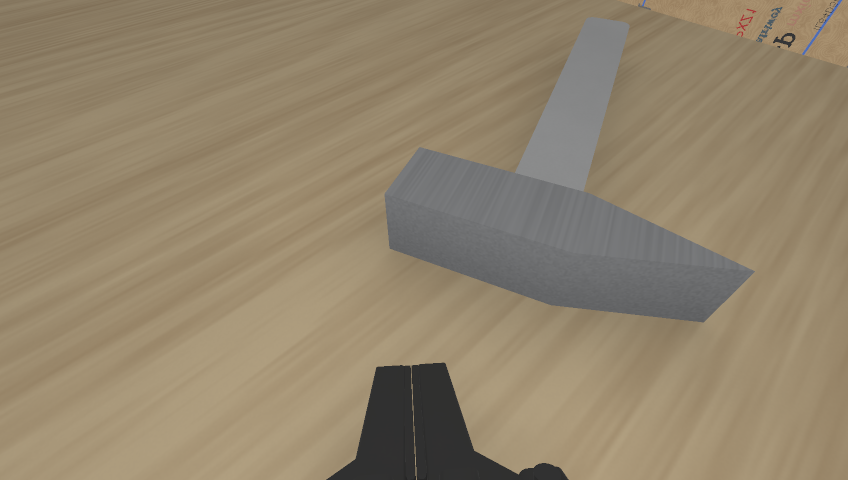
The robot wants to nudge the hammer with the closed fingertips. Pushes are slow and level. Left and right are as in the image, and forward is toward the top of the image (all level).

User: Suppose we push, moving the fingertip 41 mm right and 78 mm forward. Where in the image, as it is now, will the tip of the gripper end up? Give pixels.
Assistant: (517, 193)

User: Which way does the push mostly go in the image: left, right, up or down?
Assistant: up

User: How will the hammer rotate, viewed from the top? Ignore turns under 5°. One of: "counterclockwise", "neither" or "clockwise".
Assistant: clockwise

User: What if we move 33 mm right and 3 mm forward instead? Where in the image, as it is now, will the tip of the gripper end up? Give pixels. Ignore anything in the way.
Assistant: (528, 371)

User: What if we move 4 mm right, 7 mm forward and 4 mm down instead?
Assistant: (425, 364)

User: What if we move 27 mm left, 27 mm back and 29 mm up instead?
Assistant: (256, 468)

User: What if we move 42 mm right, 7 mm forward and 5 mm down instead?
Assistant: (552, 368)

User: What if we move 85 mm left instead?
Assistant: (105, 382)
